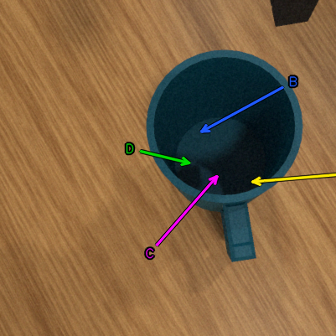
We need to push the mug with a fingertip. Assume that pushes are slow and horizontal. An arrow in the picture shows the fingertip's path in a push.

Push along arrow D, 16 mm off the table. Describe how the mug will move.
It slides along with almost no turn.
